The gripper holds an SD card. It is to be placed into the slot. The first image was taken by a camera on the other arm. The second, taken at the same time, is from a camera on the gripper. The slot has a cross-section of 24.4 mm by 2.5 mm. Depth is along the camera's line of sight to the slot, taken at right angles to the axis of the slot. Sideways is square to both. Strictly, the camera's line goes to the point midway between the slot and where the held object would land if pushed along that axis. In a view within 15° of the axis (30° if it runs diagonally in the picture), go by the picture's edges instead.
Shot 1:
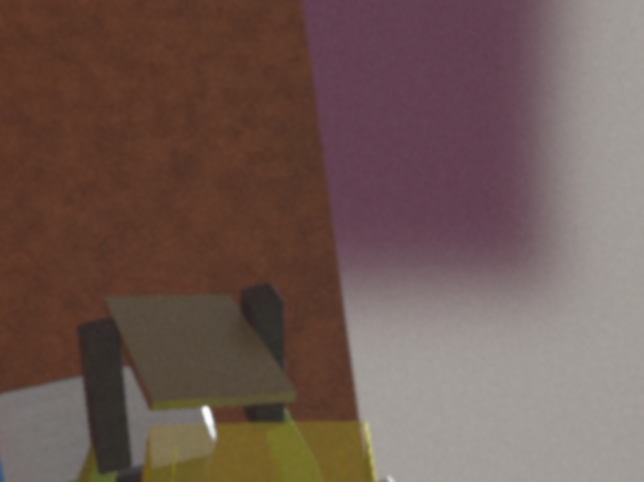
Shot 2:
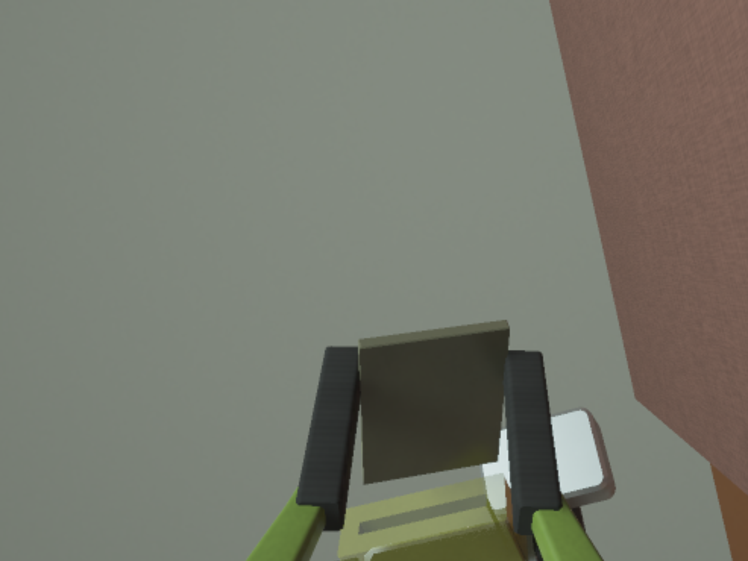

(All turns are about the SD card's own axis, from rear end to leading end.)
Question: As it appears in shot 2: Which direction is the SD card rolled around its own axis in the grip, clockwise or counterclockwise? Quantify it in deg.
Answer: Counterclockwise, 12°

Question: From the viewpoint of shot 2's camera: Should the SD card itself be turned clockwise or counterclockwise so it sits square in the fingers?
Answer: Clockwise

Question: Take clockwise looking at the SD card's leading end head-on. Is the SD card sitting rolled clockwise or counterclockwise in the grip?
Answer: Clockwise

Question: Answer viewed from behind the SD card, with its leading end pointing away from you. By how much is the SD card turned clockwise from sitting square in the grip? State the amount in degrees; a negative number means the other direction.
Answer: -12
